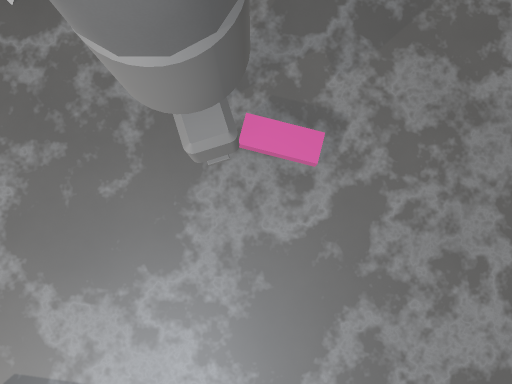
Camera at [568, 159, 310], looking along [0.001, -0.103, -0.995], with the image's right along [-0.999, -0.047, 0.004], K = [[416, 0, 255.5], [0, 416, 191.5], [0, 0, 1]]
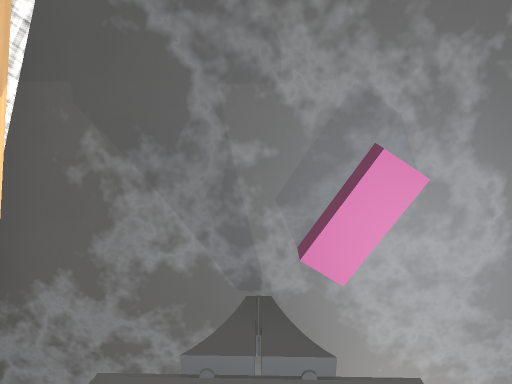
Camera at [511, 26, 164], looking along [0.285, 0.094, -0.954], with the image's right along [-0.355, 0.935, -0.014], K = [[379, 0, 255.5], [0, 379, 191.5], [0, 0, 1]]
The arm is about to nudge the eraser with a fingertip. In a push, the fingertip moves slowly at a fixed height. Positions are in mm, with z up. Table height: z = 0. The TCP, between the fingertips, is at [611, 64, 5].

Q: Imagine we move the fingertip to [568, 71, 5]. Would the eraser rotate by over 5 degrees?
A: Yes.
